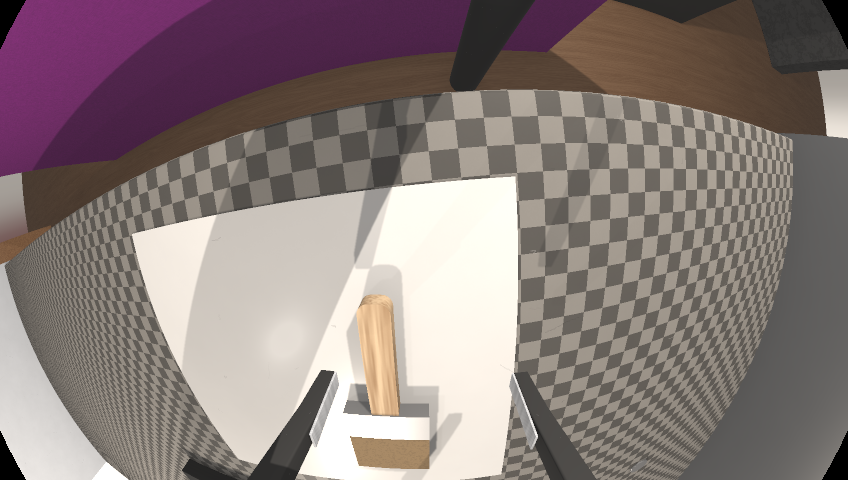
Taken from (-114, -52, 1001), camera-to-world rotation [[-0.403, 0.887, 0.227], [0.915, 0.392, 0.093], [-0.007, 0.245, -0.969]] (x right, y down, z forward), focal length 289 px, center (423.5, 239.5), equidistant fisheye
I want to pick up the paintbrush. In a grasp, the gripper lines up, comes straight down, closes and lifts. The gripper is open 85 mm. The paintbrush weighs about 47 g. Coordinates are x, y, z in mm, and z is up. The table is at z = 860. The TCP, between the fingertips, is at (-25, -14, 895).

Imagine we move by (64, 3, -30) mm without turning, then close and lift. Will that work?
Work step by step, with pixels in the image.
Open fingertips: (330, 409) and (452, 416)
Their height above the table: 5 mm
Way in: clear.
The fingers overlap it by 8 mm from their tips.
Width at the pads: 56 mm
Once gripped, the pads press on it head-on.
Weight: about 47 g
Center of mass: (387, 418), 3 mm horizontally from the middle of where it's gripped
The pads can hold that.
Answer: Yes

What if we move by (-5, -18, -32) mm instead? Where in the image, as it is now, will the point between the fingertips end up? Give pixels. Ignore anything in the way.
(399, 328)

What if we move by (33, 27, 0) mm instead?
(445, 433)
